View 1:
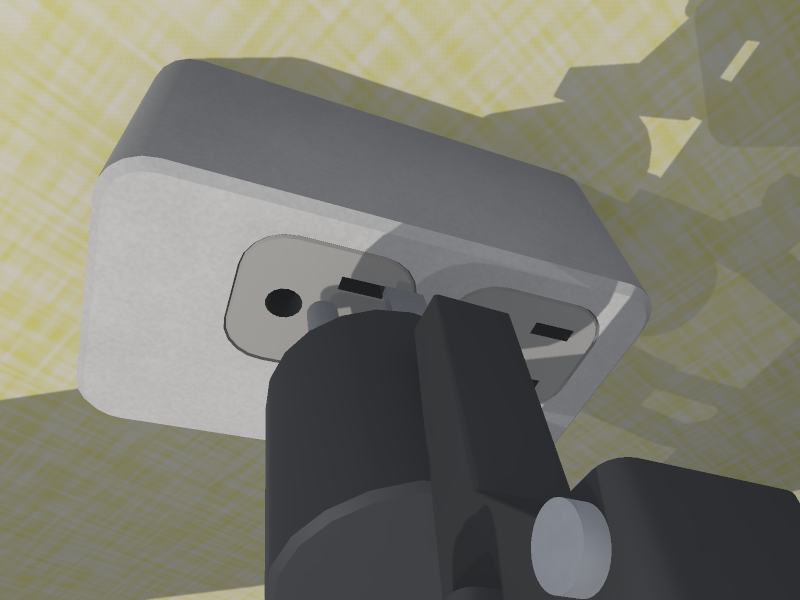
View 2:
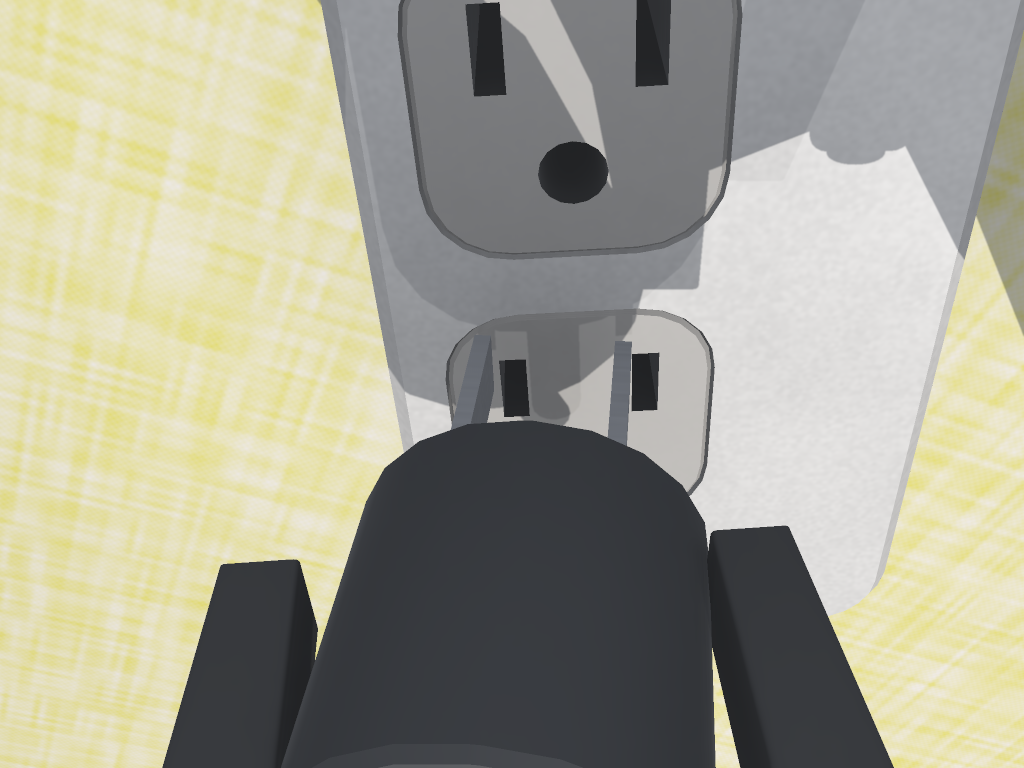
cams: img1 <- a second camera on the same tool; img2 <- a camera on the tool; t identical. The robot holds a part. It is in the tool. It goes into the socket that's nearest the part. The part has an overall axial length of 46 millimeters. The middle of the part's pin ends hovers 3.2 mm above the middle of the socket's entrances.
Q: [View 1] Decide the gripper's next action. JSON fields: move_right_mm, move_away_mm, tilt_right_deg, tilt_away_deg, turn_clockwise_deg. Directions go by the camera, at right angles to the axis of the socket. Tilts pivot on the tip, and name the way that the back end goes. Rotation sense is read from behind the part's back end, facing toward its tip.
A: {"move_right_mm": -6.0, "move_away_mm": 0.7, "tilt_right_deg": -4, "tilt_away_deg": 6, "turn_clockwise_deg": -1}
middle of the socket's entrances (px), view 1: (319, 311)
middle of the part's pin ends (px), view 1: (358, 319)
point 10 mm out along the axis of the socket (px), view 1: (319, 354)
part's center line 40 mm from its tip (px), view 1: (401, 534)
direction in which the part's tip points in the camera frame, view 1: [-0.17, -0.54, 0.82]
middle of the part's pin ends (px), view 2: (554, 406)
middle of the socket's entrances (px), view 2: (580, 424)
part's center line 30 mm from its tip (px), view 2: (517, 668)
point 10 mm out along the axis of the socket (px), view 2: (586, 497)
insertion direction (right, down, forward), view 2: [0.00, -0.65, 0.76]
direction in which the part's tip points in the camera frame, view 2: [0.12, -0.62, 0.77]
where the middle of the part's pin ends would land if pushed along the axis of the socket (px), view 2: (553, 384)
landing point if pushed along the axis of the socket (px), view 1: (357, 306)
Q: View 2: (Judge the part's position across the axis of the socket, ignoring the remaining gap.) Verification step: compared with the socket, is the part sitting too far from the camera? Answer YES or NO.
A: NO
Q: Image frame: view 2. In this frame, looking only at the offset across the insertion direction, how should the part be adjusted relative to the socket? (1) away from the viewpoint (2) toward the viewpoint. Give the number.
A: 1
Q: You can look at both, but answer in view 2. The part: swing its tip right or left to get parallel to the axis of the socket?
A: left
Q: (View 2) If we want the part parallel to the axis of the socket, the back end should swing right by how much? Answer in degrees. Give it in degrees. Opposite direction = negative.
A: 7
